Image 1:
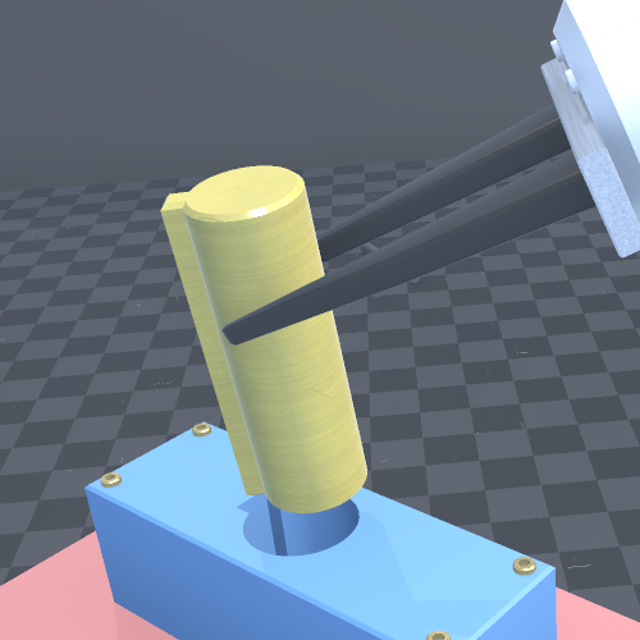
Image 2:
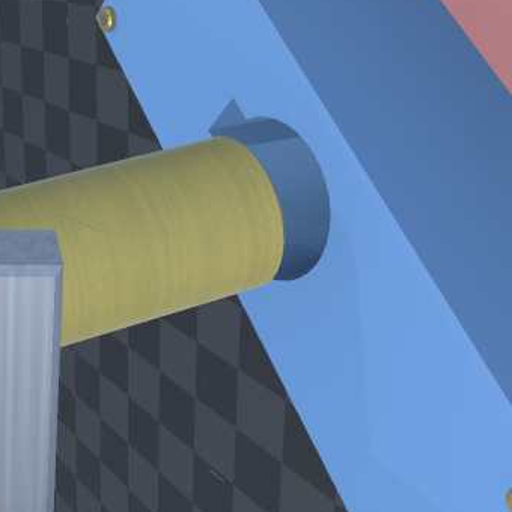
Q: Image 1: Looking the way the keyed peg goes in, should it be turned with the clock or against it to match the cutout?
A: With it
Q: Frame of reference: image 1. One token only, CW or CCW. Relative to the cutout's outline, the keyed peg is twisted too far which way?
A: CCW
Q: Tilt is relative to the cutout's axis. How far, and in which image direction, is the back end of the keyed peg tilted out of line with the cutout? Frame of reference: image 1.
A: 5° to the left
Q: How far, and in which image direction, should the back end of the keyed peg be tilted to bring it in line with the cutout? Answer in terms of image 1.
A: 5° to the right
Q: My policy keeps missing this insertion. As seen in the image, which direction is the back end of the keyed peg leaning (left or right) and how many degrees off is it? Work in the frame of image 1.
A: Left, 5 degrees
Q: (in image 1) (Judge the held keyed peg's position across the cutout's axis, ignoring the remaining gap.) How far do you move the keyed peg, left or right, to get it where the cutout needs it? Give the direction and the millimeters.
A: 5.5 mm left
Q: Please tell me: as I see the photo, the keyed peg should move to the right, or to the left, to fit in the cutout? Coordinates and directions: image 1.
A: To the left
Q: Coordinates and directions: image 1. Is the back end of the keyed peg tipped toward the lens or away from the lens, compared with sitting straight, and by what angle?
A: Toward the lens, 5°
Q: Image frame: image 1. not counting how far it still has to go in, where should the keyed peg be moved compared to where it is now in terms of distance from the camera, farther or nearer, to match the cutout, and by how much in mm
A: nearer, 0.7 mm
